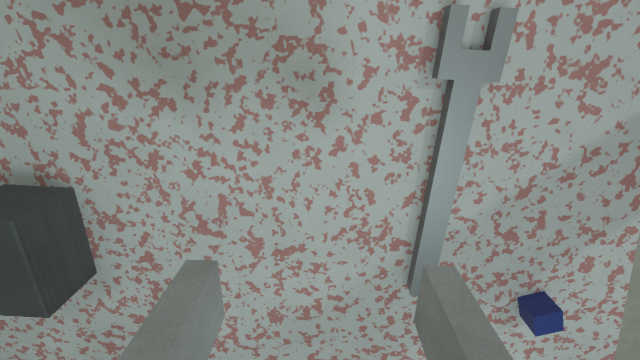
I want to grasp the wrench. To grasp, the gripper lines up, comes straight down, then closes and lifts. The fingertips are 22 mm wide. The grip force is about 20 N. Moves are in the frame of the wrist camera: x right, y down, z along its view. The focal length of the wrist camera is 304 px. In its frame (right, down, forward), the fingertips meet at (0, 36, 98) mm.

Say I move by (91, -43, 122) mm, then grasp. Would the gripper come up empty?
No

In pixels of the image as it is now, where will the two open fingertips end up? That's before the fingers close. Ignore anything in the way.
(401, 168) and (489, 170)

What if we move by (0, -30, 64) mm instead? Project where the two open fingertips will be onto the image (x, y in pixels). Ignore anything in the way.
(260, 189) and (379, 192)

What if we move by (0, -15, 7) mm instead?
(228, 236) and (410, 240)
